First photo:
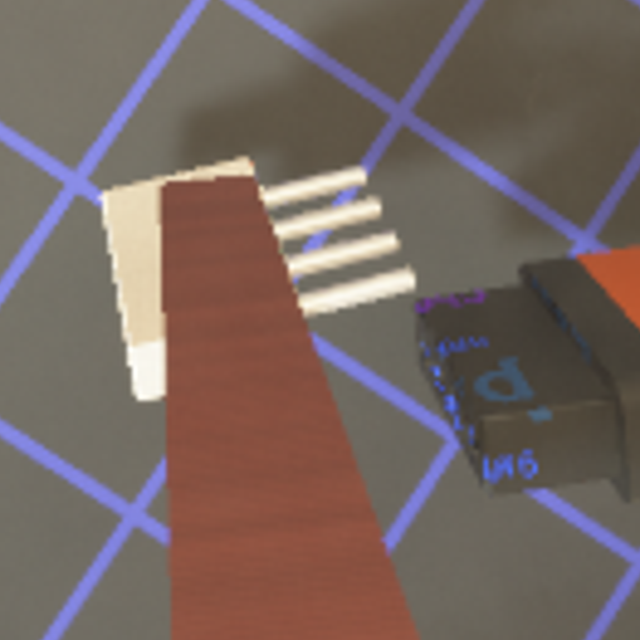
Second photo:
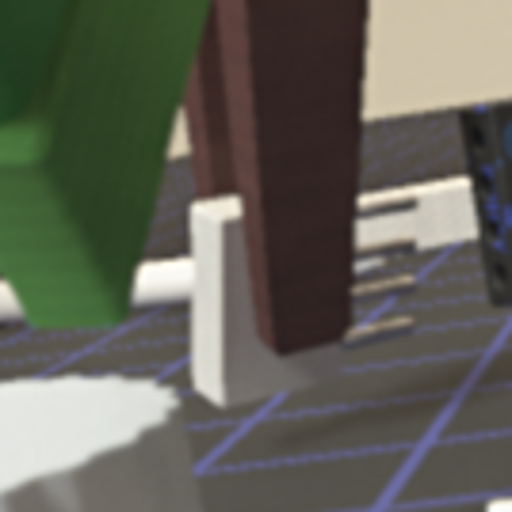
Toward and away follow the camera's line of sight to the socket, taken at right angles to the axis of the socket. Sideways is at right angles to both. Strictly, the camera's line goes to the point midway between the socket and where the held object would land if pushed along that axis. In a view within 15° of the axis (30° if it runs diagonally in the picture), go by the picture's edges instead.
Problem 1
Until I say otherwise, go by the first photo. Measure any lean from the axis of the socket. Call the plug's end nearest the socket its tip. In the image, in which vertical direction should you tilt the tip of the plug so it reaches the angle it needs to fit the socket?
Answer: Down
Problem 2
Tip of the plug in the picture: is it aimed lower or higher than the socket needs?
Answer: higher
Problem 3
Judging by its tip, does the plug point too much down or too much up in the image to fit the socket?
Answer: up
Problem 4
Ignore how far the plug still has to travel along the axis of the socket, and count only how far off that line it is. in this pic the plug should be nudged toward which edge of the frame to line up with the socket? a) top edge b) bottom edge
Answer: b
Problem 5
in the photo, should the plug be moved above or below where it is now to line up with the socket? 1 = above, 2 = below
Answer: 2
